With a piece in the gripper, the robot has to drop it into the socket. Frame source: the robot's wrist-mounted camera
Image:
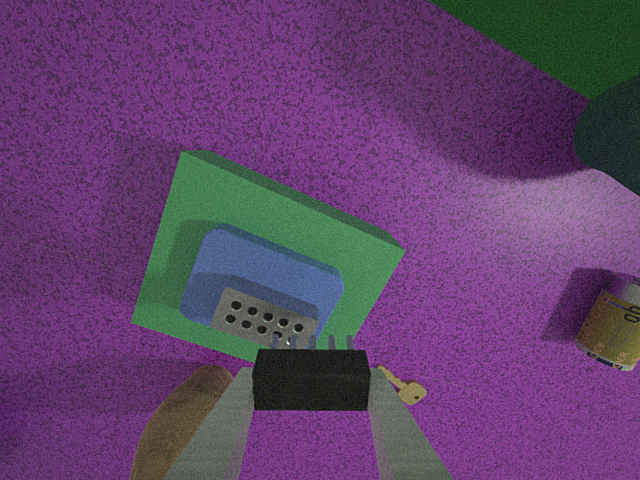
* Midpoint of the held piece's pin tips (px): x=312, y=345
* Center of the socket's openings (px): x=264, y=324
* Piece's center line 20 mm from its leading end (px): x=311, y=382
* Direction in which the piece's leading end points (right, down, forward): [-0.01, -0.33, 0.94]
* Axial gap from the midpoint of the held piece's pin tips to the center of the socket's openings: 14.7 mm
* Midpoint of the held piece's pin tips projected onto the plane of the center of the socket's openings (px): x=311, y=324
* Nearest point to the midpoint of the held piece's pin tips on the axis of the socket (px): x=260, y=345
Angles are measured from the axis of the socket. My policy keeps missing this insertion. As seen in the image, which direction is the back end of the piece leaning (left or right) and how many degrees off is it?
Left, 2 degrees
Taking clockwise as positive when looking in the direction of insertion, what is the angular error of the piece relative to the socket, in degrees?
-24°
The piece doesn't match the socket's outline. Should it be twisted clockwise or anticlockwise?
clockwise
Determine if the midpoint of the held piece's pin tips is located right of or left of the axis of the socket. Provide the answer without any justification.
Right
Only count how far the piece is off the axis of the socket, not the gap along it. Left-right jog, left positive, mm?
22.6 mm
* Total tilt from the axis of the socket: 2°
